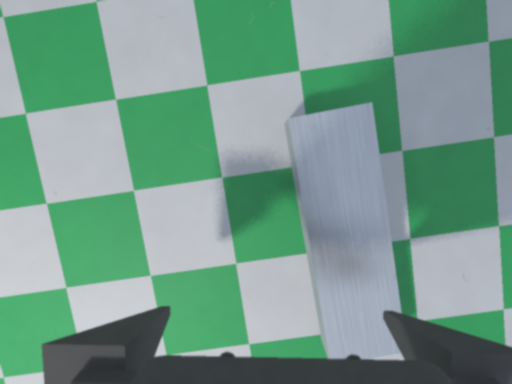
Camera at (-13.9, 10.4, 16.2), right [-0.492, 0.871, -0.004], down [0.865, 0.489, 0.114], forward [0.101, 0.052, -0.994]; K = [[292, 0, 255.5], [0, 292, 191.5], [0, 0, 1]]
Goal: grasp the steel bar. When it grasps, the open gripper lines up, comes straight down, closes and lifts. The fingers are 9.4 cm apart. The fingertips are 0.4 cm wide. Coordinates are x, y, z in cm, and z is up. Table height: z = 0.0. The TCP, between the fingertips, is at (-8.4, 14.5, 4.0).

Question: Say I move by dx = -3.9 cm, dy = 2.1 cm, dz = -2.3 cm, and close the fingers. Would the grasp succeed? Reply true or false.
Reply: true

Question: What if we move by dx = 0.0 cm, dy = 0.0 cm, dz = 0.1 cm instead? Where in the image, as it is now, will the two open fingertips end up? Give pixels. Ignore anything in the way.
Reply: (170, 310) and (383, 315)

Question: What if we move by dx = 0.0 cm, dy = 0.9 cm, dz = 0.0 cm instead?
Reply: (189, 319) and (401, 323)
